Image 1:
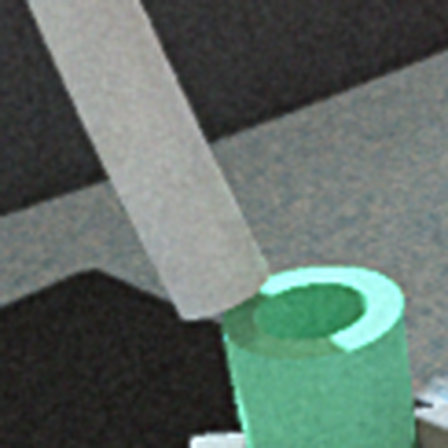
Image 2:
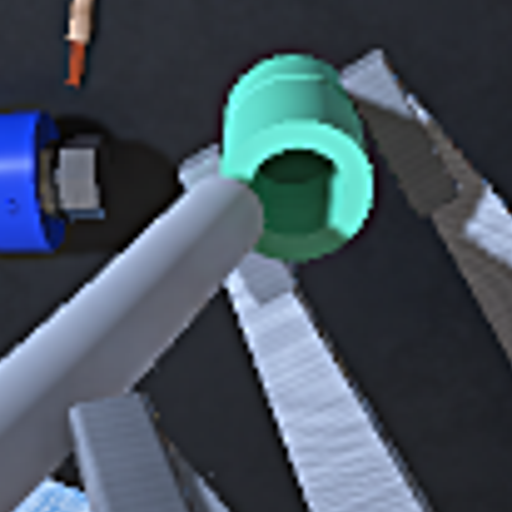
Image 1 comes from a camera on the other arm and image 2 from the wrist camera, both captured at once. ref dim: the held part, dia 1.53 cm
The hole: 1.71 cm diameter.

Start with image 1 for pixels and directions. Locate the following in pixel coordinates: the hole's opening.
(311, 309)

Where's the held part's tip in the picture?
(225, 293)

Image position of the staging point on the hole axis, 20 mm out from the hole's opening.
(293, 189)

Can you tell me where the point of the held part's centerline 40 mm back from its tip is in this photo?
(109, 57)

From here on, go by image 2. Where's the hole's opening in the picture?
(296, 192)

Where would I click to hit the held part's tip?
(223, 216)

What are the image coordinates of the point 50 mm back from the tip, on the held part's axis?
(90, 353)

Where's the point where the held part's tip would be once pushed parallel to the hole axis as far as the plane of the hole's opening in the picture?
(223, 209)

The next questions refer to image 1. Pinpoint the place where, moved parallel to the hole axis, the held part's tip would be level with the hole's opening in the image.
(228, 308)

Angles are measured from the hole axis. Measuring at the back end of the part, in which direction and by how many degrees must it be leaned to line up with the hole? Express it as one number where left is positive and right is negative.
-16°

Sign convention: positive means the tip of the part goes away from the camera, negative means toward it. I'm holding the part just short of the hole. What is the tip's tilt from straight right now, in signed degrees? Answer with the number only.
-11

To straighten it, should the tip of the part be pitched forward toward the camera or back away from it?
The tip should be pitched back away from the camera.

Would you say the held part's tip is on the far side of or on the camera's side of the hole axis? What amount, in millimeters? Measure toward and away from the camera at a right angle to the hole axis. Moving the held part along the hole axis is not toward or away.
Far side, 4.5 mm

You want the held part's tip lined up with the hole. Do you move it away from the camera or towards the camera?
Towards
